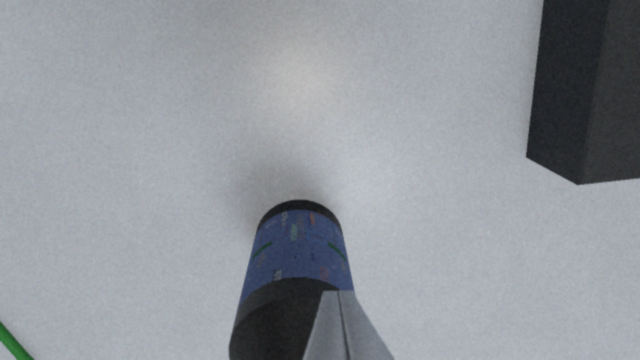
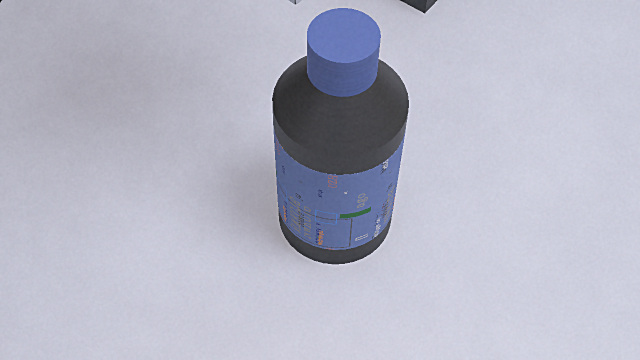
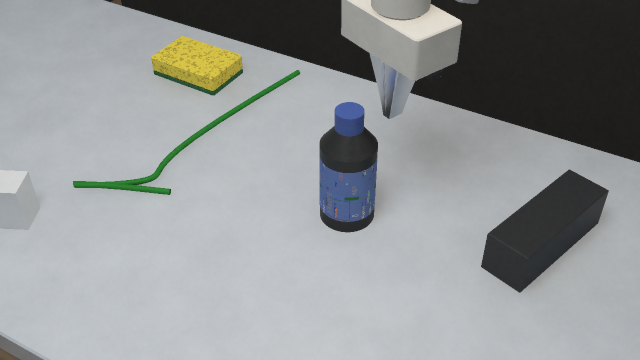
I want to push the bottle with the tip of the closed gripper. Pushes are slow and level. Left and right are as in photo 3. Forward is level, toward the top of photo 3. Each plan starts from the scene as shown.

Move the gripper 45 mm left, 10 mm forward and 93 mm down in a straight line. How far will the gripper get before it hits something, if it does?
About 27 mm

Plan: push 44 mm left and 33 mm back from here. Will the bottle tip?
Yes.

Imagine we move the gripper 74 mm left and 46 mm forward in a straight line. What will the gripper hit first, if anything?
Nothing

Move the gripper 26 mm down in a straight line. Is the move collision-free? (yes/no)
yes
